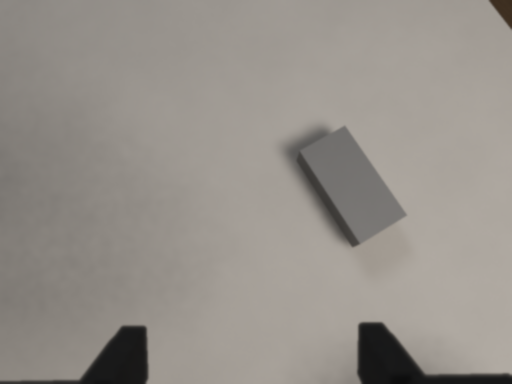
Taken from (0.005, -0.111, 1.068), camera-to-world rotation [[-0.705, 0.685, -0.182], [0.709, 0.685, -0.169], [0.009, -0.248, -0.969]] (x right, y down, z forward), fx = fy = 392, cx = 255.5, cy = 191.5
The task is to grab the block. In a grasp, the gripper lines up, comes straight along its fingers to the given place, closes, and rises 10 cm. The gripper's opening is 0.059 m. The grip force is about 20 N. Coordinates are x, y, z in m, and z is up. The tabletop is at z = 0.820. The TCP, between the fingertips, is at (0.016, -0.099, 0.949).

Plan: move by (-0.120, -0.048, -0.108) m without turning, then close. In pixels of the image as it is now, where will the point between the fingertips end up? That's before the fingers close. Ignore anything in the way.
(334, 122)

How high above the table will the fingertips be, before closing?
0.021 m

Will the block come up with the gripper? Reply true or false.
false

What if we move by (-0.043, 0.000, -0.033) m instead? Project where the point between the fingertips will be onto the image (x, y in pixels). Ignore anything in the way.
(331, 253)

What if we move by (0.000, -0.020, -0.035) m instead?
(214, 296)
